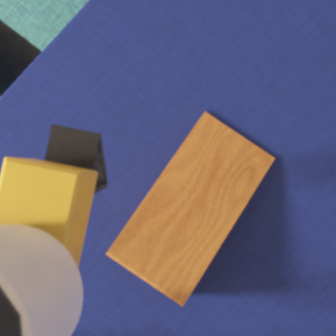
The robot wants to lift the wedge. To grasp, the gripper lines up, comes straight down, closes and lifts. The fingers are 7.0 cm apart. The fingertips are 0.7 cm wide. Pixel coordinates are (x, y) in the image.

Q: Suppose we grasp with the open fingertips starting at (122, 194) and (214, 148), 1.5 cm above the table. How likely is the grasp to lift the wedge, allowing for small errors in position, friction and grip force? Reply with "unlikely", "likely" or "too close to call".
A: unlikely
